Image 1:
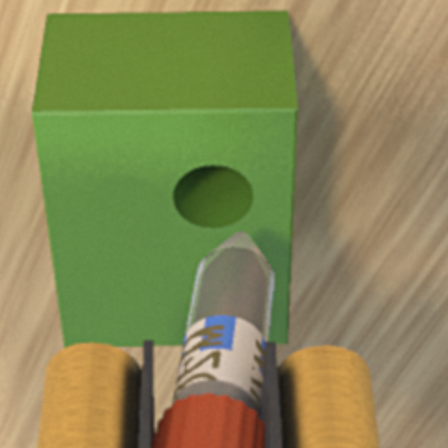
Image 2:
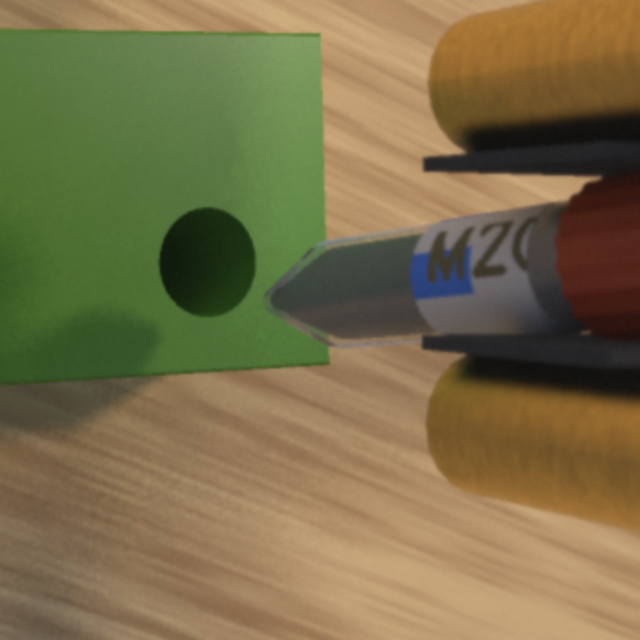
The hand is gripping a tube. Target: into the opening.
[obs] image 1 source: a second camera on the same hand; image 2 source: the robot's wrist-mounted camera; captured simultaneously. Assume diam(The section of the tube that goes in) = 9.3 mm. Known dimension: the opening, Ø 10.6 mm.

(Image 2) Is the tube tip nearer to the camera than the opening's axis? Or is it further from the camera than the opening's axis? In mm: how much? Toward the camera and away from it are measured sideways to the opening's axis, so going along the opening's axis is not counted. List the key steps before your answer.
Image 2: tip at [273, 301], opening at [208, 262]
Image 1: tip at [241, 239], opening at [213, 197]
Let g be the gap along the axis, d the offset away from image 2's camera, and s the offset downward in image 2
s ≈ 3.4 mm
In image 2 it looks 5.8 mm out along the axis: 0.51 g + 0.86 d - 0.02 s = 5.8
In image 1 it looks 5.3 mm out along the axis: 0.63 g - 0.78 d + 0.06 s = 5.3
Solving: g = 9.5 mm, d = 1.2 mm
=> 1.2 mm further
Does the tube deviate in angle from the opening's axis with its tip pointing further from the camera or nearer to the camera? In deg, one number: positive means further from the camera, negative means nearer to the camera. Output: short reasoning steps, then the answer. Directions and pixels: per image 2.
If it were straight, the tube would be seen about 33° from end-on
It's seen about 39° from end-on
Its tail end leans 39 - 33 = 6° further from the camera, so its tip points nearer to the camera
=> -6
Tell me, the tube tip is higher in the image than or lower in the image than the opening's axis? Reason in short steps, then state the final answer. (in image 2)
Tip at [273, 301], opening at [208, 262]
Gap along the axis ≈ 9.6 mm
Pushed straight in, it lands at [217, 297]
Its miss has a component of 34.9 px toward the bottom of the picture
Scale that way ≈ 10.4 px/mm
Offset = 34.9 / 10.4 = 3.4 mm
=> Lower
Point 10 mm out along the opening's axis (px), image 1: [213, 247]
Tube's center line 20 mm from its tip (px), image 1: [226, 339]
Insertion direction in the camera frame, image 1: [-0.02, -0.71, 0.70]
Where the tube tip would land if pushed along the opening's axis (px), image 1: [239, 191]
